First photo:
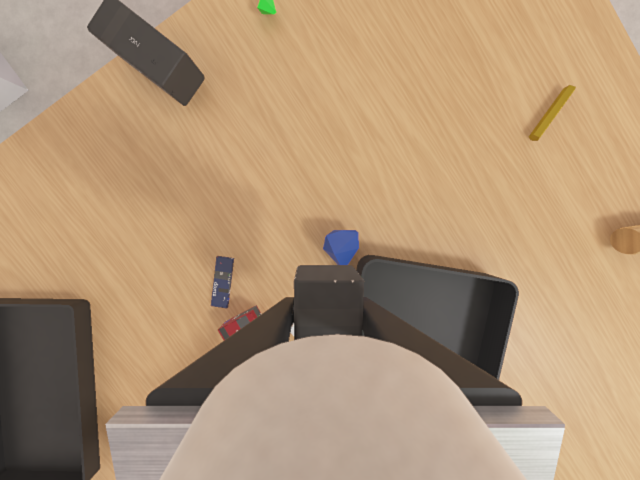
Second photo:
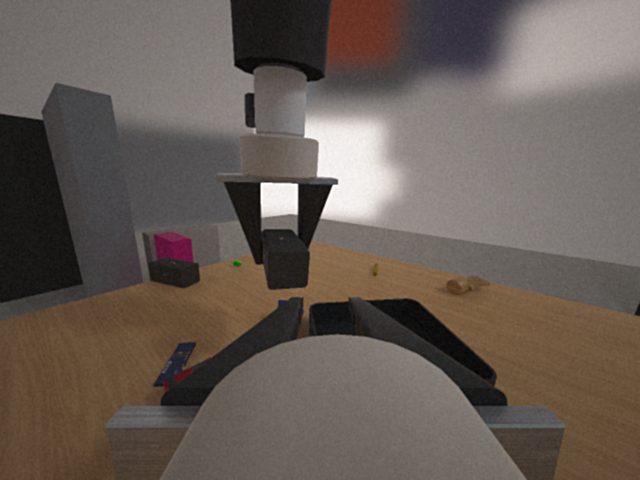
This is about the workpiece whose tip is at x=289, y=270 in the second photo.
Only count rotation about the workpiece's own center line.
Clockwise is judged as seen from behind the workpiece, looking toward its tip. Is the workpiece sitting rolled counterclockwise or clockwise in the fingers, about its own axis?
Counterclockwise
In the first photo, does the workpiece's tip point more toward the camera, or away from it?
Away
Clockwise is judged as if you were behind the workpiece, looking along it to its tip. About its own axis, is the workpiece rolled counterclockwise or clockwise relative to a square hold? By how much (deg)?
Counterclockwise, 2 deg
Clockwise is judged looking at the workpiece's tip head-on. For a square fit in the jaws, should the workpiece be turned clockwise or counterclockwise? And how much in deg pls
Counterclockwise, 2 deg
